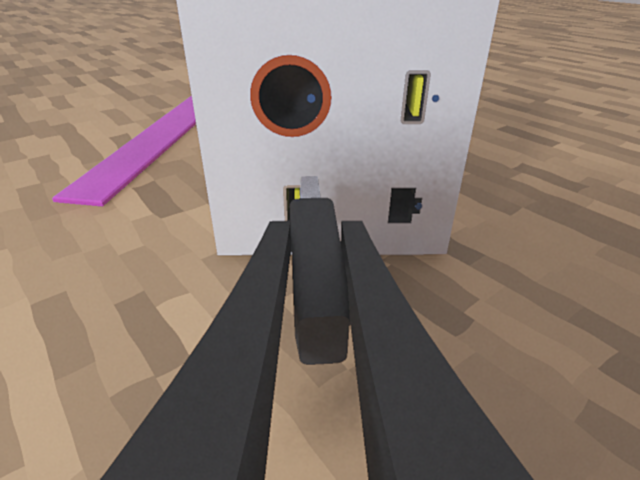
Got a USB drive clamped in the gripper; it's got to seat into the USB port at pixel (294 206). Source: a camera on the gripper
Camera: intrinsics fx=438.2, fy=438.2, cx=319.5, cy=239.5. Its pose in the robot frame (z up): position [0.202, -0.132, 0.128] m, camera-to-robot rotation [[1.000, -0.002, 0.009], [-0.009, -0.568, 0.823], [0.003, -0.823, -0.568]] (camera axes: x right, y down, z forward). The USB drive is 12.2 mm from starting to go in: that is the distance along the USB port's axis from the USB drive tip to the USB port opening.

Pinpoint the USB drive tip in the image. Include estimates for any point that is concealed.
(309, 195)

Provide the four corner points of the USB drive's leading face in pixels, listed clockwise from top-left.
(300, 175), (317, 175), (317, 214), (301, 215)

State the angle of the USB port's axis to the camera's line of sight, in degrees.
30

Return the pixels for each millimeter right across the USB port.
3.4

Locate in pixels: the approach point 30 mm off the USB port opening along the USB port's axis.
(289, 269)

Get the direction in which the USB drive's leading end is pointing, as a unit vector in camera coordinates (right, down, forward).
[-0.07, -0.62, 0.78]

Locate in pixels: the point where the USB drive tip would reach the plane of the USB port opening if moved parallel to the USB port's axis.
(309, 174)

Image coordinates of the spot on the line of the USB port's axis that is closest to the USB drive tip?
(292, 228)

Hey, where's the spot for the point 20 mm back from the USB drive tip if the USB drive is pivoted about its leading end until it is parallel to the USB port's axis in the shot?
(308, 239)

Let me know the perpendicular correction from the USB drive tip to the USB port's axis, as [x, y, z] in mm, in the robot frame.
[-4.6, 0.0, -10.1]

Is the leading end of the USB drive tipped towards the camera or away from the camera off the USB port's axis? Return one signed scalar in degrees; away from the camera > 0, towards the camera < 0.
-4

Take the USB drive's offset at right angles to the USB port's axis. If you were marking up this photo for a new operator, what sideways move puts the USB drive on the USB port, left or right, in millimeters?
Left, 3.9 mm

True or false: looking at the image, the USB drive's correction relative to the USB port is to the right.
False

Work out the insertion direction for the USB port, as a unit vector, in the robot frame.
[0.00, 1.00, 0.00]

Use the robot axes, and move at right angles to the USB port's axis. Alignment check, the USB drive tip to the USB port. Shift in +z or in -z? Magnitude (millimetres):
10.1 mm -z

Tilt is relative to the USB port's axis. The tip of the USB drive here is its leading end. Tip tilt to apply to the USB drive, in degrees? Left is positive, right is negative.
-4°

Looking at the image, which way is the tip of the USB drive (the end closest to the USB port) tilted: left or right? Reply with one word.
left

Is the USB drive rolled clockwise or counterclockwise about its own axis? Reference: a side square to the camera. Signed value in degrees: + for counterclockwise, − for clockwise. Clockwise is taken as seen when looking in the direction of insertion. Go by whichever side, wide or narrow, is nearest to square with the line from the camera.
-4

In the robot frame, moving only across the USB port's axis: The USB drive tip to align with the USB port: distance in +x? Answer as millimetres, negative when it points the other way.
-4.6

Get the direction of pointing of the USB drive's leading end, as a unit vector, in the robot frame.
[-0.06, 1.00, 0.07]

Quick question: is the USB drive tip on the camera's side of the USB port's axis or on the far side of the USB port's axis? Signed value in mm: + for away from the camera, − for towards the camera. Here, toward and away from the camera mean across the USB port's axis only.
-10.4

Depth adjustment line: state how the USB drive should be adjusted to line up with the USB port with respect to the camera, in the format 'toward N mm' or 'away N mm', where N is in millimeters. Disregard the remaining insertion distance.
away 10.4 mm

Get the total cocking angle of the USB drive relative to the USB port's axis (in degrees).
5
